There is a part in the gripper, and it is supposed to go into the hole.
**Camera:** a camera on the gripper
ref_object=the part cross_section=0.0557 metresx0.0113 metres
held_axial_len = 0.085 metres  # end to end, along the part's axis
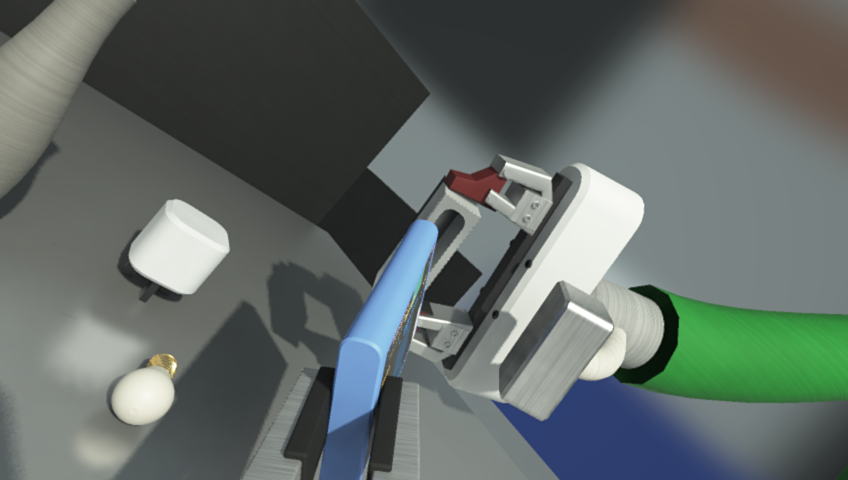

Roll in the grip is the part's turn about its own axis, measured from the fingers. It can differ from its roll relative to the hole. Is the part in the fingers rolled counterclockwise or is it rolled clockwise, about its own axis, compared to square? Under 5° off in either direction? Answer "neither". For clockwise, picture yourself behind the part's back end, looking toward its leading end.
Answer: neither
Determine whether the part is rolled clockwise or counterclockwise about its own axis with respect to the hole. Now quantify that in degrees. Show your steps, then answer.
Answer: Across its leading end, its midline runs from (401, 277) to (424, 284)
Matched to the hole, that would run from (403, 274) to (423, 287)
So it's rolled about 23° counterclockwise
Final answer: 23° counterclockwise
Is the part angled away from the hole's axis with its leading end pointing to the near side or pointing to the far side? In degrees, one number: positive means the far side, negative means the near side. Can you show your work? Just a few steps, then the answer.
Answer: Leading end at (413, 280)
50 mm back along its center line: (382, 349)
If it were straight, that would be at (405, 339)
The difference has a component of 14.2 px to the far side
At about 2.76 px/mm, that's 14.2 / 2.76 = 5.1 mm
Its back end leans asin(5.1 / 50) = 6° that way, so its leading end points to the near side
Final answer: -6
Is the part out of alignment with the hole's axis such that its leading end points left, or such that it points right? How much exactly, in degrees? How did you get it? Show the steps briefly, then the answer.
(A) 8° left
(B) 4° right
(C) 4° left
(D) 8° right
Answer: Leading end at (413, 280)
50 mm back along its center line: (382, 349)
If it were straight, that would be at (405, 339)
The difference has a component of 22.0 px left
At about 3.1 px/mm, that's 22.0 / 3.1 = 7.1 mm
Its back end leans asin(7.1 / 50) = 8° that way, so its leading end points right
Final answer: D
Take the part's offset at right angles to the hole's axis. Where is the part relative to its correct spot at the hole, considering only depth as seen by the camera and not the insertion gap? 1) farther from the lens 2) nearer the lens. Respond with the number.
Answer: 2
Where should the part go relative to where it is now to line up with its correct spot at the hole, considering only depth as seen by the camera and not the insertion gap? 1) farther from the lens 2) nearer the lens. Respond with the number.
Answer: 1
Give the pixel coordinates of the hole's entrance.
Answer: (423, 259)
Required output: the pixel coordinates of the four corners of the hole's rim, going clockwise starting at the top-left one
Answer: (447, 204), (469, 220), (401, 310), (380, 296)
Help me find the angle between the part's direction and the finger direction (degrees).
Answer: 10
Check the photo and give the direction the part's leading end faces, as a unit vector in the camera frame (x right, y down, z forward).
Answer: [0.18, -0.38, 0.91]
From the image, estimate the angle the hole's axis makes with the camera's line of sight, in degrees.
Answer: 20
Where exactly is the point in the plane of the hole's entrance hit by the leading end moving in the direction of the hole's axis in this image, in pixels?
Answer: (416, 255)
